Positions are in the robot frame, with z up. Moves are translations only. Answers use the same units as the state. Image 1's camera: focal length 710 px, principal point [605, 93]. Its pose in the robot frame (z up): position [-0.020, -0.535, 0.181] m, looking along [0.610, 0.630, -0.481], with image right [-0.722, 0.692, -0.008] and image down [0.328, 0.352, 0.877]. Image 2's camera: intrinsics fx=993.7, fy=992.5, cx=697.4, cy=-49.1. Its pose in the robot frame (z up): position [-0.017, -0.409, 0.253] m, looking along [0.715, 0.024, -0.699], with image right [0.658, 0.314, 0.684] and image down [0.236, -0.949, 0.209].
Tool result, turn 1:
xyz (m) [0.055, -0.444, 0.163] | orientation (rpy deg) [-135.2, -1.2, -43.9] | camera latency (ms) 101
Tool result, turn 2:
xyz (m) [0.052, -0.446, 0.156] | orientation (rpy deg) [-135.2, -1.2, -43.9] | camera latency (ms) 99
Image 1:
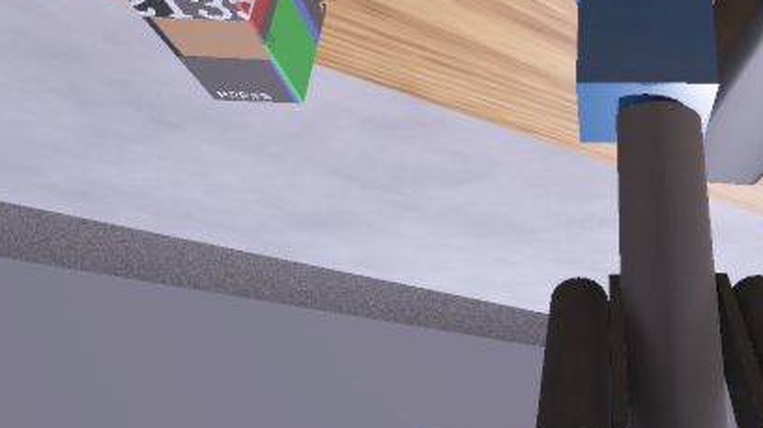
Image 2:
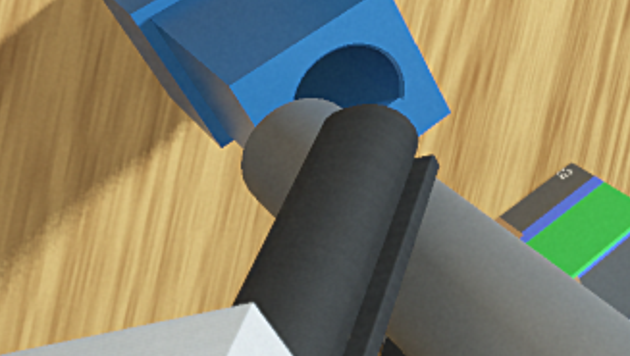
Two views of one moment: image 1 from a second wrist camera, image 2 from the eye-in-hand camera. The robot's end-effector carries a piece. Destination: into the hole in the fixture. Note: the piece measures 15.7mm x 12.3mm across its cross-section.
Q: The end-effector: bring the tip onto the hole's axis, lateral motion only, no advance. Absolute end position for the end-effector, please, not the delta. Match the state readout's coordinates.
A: [0.060, -0.440, 0.156]
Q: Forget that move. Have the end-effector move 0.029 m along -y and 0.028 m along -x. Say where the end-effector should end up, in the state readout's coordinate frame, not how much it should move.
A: [0.024, -0.475, 0.156]
